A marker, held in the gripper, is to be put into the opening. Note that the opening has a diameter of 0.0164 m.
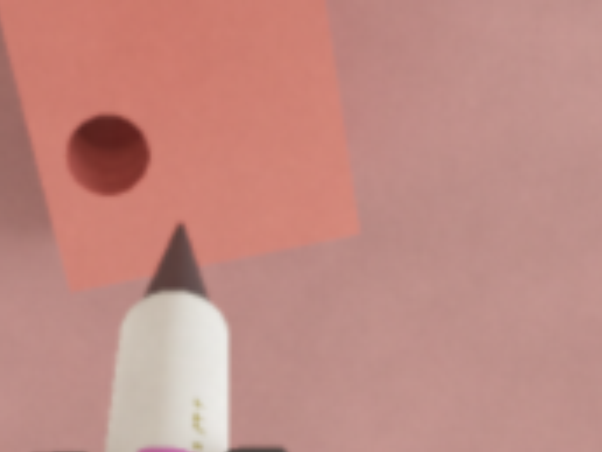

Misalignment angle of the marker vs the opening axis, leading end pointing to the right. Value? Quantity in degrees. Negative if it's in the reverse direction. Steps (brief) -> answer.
Leading end at [181, 226]
50 mm back along its center line: [170, 392]
If it were straight, that would be at [192, 350]
The difference has a component of 21.6 px to the left
At about 7.2 px/mm, that's 21.6 / 7.2 = 3.0 mm
Its tail end leans asin(3.0 / 50) = 3° that way, so its leading end points to the right
So: 3

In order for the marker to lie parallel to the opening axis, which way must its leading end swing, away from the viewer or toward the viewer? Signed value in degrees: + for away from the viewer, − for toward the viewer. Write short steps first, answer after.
Leading end at [181, 226]
50 mm back along its center line: [170, 392]
If it were straight, that would be at [192, 350]
The difference has a component of 43.8 px away from the viewer
At about 6.48 px/mm, that's 43.8 / 6.48 = 6.8 mm
Its tail end leans asin(6.8 / 50) = 8° that way, so its leading end points toward the viewer
So: 8

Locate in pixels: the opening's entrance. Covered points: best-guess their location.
[107, 155]

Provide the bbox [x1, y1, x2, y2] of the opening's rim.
[65, 113, 150, 196]

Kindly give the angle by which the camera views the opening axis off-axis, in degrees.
17 degrees

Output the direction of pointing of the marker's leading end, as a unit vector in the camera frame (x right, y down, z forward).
[0.06, -0.57, 0.82]

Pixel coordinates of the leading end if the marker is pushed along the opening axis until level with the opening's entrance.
[175, 164]

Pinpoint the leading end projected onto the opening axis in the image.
[104, 216]
